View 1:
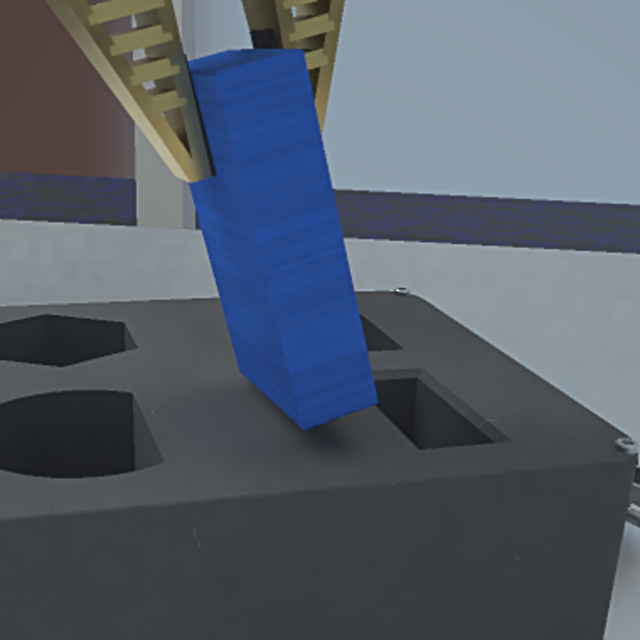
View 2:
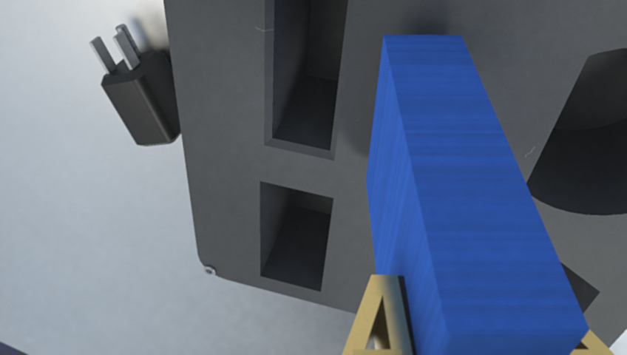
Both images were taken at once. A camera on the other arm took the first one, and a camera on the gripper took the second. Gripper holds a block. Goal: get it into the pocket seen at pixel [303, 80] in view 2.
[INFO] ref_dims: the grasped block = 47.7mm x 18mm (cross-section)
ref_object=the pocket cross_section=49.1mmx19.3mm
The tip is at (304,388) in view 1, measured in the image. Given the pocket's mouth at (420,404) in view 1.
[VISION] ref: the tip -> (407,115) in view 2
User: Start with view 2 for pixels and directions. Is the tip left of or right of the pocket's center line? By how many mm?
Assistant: right, 30.0 mm
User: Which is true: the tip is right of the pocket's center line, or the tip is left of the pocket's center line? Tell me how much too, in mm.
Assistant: right, 30.0 mm
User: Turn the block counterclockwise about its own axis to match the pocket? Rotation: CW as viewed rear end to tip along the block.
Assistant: no
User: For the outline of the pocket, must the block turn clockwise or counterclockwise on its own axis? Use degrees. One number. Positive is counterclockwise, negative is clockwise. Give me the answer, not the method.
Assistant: -3
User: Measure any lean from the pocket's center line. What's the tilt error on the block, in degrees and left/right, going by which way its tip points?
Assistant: 15° left
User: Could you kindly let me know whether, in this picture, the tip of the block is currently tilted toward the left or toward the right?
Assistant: The tip is tilted toward the left.
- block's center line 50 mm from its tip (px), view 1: (253,179)
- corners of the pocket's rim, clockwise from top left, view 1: (350,374), (418,370), (501,439), (423,445)
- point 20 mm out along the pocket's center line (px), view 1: (428,326)
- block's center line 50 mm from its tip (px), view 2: (443,274)
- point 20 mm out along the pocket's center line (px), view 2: (282,119)
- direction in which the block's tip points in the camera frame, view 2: [-0.01, -0.70, 0.71]
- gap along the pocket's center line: 6.2 mm
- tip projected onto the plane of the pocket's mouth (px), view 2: (409,103)
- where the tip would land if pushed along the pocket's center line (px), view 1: (303,412)
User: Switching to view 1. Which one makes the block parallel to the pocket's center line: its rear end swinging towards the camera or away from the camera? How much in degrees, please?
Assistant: away, 3°
